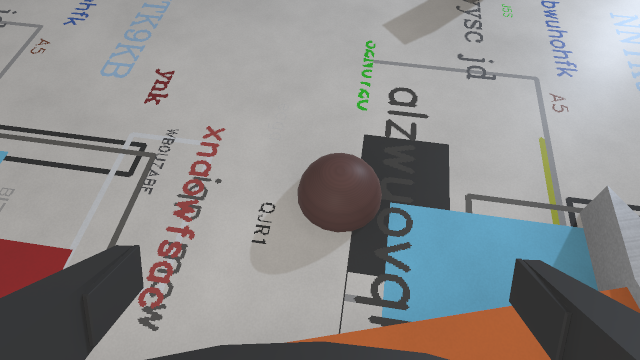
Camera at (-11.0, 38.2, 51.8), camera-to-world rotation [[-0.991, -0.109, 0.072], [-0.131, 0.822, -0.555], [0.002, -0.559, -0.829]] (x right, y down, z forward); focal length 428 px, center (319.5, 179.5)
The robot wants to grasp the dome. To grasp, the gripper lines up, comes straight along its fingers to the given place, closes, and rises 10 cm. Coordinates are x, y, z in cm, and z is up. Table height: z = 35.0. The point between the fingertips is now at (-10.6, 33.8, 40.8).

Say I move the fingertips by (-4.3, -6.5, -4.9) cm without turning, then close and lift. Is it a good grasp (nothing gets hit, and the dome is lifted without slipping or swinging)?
No.

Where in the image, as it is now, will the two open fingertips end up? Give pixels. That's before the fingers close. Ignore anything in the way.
(325, 185) and (552, 192)

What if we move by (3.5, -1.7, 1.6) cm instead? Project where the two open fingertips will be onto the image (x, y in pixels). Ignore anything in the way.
(21, 166) and (393, 178)

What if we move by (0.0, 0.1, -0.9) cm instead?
(151, 282) and (500, 295)

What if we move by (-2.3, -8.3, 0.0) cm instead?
(279, 68) and (548, 75)
